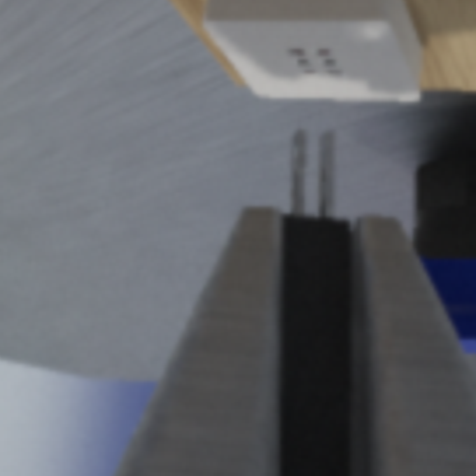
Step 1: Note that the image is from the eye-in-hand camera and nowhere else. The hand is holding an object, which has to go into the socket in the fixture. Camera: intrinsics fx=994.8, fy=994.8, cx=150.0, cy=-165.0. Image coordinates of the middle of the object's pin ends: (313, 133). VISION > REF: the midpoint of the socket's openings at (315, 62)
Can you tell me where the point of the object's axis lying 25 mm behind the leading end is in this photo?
(306, 445)
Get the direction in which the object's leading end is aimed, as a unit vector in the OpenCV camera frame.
[0.08, -0.92, 0.37]
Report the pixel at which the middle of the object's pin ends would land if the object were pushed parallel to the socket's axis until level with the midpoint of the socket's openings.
(317, 67)
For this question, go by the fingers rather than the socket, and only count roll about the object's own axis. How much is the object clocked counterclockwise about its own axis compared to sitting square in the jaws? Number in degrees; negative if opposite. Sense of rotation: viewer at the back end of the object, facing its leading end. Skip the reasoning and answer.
0
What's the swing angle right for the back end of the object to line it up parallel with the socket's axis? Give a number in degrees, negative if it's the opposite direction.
-3
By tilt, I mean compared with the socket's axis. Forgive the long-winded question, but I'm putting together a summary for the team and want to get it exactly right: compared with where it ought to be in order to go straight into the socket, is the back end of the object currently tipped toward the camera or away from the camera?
Away
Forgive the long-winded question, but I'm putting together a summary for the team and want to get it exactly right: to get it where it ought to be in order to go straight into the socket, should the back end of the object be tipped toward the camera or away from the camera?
Toward
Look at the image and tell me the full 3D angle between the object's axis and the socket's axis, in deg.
11°
